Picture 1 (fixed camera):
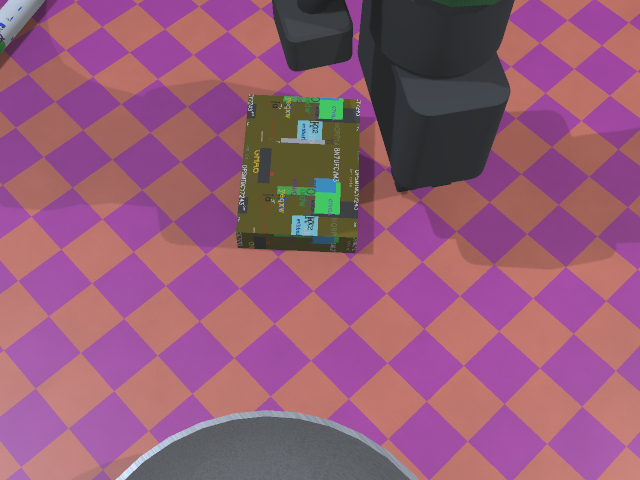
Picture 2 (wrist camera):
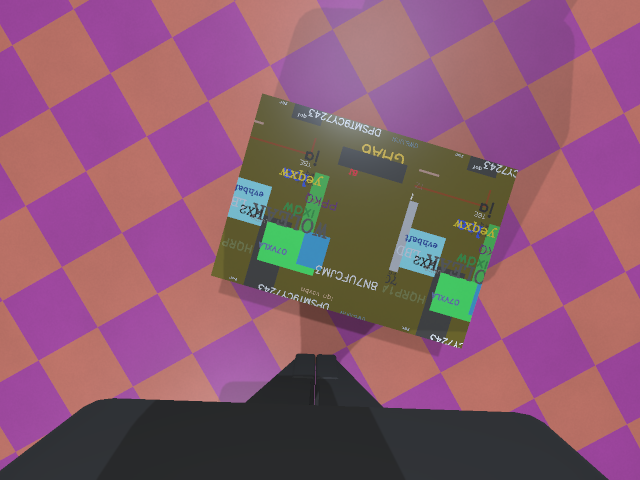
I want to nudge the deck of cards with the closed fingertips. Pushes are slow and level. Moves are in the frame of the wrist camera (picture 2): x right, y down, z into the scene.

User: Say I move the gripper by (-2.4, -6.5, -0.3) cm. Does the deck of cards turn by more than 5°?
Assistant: Yes

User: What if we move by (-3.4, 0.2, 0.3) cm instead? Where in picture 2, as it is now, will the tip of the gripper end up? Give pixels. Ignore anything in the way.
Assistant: (235, 370)
